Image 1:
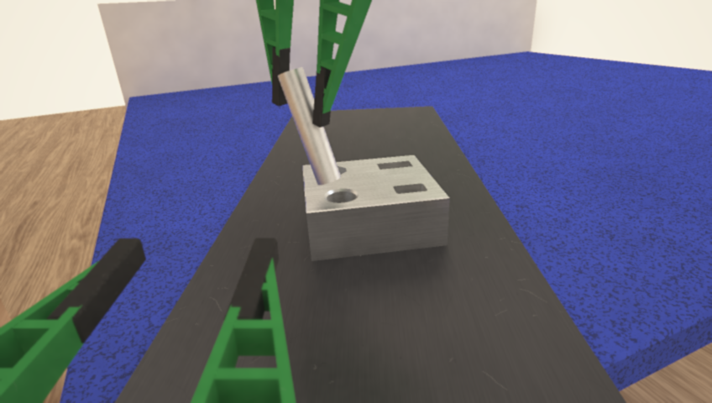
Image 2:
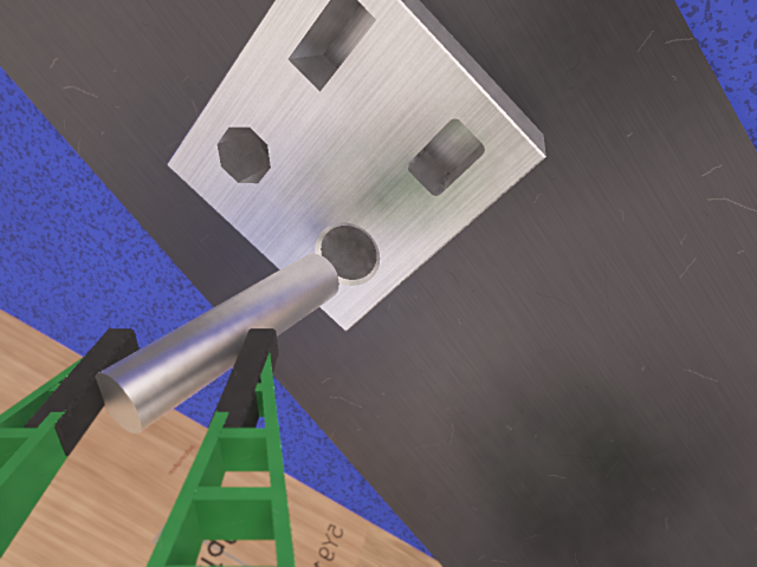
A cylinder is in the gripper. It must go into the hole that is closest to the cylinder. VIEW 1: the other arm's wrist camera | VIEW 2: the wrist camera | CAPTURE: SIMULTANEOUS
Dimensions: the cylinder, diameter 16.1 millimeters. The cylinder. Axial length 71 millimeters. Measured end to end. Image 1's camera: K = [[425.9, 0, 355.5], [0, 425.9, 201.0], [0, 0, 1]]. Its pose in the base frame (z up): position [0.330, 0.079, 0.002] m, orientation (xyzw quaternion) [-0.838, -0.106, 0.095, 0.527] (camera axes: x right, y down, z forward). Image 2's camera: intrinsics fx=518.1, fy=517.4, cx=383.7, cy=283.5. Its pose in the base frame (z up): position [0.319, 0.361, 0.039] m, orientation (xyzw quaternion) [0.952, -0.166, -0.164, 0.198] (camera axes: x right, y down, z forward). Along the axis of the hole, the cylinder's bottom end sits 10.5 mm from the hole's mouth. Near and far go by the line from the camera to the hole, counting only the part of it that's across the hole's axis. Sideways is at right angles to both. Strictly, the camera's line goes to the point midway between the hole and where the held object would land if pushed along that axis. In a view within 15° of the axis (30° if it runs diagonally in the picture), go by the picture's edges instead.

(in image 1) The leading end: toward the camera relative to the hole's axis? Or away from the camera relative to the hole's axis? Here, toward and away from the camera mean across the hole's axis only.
away
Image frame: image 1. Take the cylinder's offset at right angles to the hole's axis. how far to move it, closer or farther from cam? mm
closer, 1 mm
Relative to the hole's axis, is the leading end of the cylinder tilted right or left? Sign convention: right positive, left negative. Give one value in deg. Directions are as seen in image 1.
15
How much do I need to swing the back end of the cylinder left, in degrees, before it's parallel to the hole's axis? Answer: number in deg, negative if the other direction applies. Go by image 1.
-15
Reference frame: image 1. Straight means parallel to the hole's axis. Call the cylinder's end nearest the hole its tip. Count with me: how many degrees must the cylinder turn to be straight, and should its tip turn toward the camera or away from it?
11 degrees, away from the camera.
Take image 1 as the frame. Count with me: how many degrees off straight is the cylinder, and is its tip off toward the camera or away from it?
11 degrees, toward the camera.
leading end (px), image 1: (329, 180)
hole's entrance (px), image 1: (341, 195)
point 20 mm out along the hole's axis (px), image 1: (339, 166)
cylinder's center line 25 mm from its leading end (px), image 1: (316, 143)
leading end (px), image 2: (319, 276)
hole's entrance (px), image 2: (347, 255)
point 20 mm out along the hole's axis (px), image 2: (326, 280)
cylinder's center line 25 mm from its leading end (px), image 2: (264, 311)
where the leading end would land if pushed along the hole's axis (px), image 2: (330, 263)
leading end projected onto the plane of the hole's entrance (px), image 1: (330, 195)
